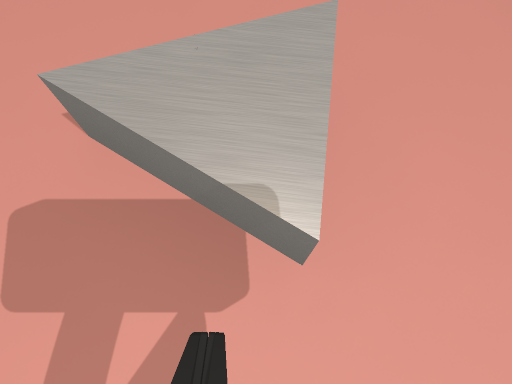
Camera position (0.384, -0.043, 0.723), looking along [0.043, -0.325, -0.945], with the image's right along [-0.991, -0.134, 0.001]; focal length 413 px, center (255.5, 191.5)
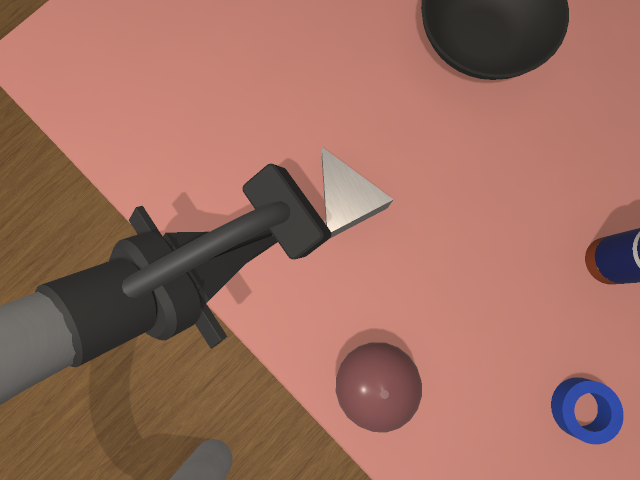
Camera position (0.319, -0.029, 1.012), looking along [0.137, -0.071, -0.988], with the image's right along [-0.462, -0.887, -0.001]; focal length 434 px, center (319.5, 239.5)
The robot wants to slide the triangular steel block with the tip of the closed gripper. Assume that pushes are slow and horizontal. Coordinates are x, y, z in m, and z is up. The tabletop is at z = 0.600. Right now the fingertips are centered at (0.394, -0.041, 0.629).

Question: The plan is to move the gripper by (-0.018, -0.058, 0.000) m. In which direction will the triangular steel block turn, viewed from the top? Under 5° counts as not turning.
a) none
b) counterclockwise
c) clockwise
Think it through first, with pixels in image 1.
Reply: The push goes from (208, 337) to (314, 112).
In image 1, it goes mostly up.
The center of mass is at (233, 128). Projected to the push's height, it's at (231, 107).
The push's line passes right of the center of mass.
Pushing up, right of the center of mass, turns it counterclockwise.
Answer: b
